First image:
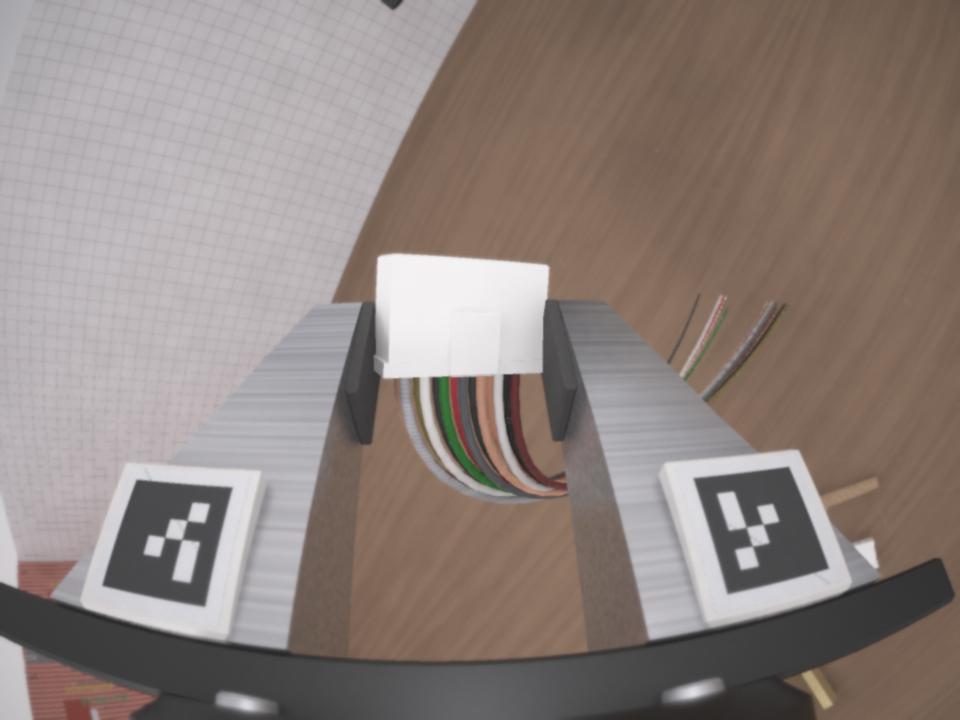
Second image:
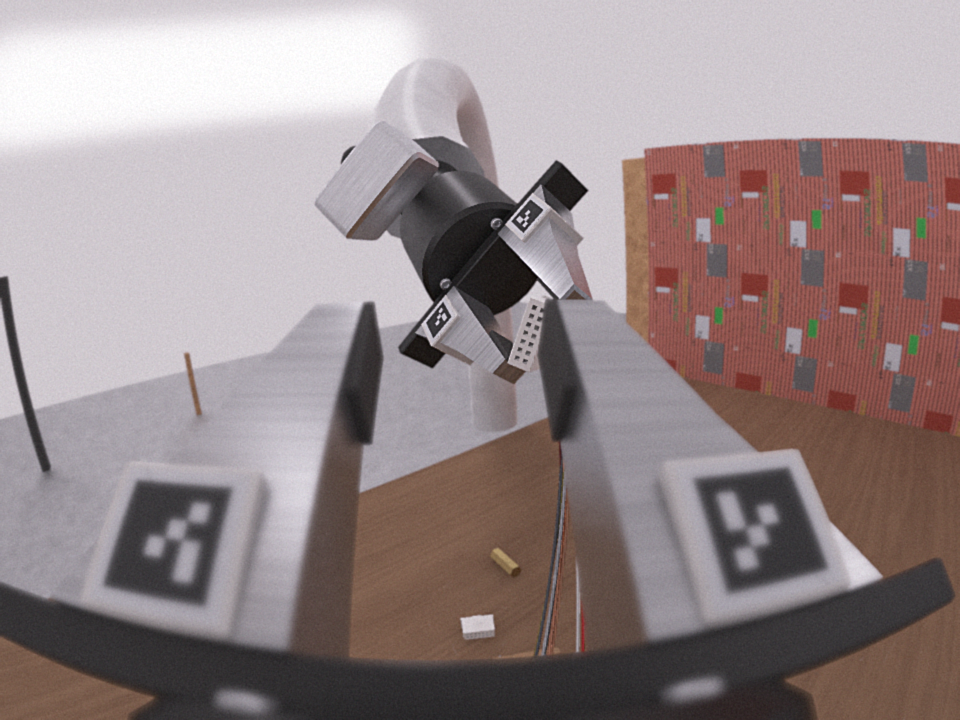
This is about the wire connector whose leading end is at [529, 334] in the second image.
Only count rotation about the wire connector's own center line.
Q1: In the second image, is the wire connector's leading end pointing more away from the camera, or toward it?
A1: Toward
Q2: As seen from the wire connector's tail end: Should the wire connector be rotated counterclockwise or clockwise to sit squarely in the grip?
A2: Counterclockwise
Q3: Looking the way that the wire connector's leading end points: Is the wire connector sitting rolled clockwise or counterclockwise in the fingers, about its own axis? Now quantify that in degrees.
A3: Clockwise, 23°
